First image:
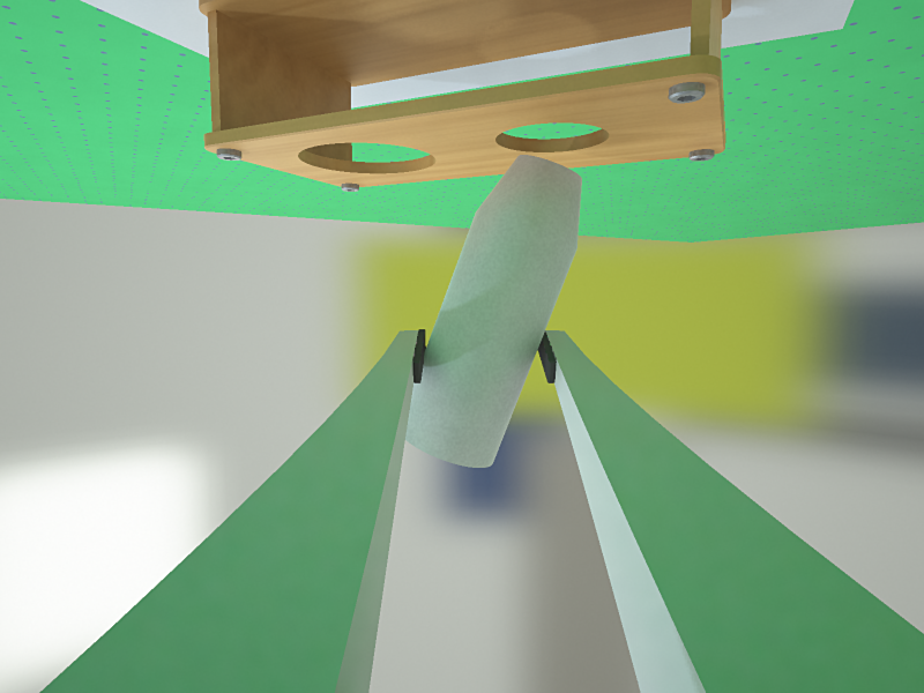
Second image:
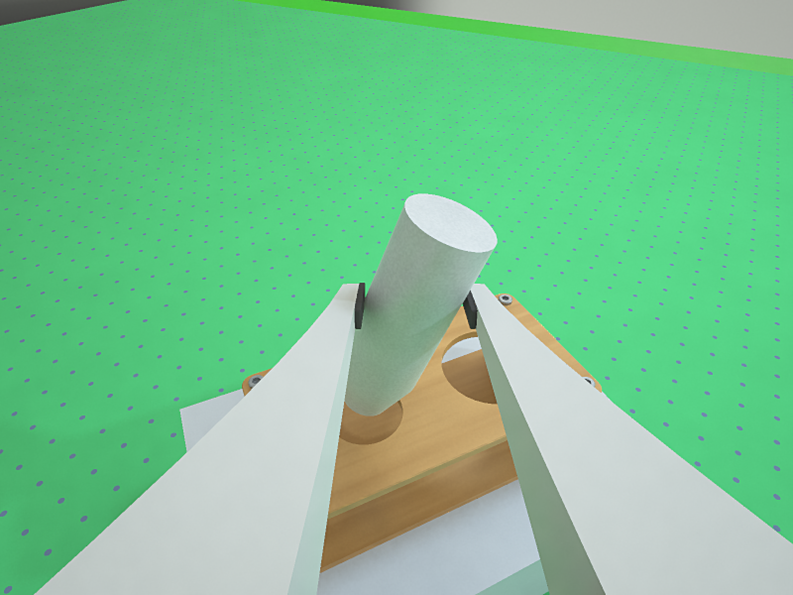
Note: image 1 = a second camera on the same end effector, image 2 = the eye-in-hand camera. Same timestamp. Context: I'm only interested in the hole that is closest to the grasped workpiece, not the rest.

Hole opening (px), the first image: (551, 139)
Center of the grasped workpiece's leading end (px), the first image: (549, 168)
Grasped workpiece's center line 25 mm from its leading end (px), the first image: (512, 267)
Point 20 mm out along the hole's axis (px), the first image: (550, 225)
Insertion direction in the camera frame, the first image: [0.00, -1.00, -0.09]
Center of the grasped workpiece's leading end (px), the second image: (364, 396)
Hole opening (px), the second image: (365, 411)
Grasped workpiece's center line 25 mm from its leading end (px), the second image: (389, 346)
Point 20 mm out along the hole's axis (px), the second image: (362, 374)
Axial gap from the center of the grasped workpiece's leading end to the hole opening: 6.3 mm
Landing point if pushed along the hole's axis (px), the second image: (365, 407)
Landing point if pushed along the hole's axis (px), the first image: (550, 140)
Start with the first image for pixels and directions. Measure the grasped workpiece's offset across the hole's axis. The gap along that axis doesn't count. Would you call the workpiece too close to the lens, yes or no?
No
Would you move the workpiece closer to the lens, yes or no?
Yes
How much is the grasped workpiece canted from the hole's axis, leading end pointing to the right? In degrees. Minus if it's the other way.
20
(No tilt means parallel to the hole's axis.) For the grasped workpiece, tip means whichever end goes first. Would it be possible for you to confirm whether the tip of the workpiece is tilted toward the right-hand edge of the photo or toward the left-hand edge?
It is tilted toward the right-hand edge.
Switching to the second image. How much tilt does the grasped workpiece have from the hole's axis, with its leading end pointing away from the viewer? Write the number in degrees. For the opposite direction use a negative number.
-1
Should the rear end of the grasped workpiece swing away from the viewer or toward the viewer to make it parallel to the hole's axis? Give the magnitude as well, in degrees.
1° toward
